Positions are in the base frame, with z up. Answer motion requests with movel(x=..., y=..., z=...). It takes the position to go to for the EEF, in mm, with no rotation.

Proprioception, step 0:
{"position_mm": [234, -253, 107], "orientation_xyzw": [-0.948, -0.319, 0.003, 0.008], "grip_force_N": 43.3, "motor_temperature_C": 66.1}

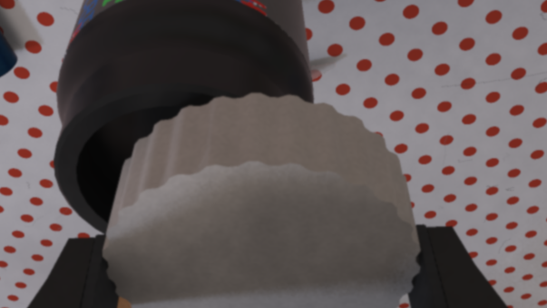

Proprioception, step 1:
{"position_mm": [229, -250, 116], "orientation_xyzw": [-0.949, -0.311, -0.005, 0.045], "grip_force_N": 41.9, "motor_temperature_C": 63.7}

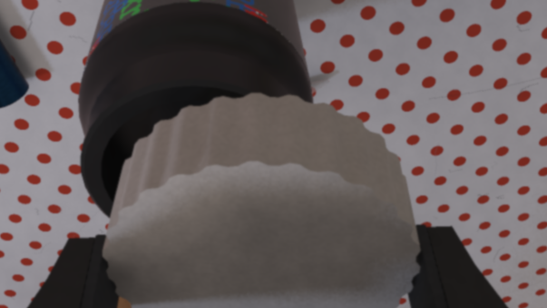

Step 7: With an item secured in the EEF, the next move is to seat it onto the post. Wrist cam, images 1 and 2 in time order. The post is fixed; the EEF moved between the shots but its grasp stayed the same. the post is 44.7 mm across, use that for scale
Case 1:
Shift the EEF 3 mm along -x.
movel(x=226, y=-250, z=116)
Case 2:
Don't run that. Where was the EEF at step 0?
[234, -253, 107]
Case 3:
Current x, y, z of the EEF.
[229, -250, 116]
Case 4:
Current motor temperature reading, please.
63.7 C
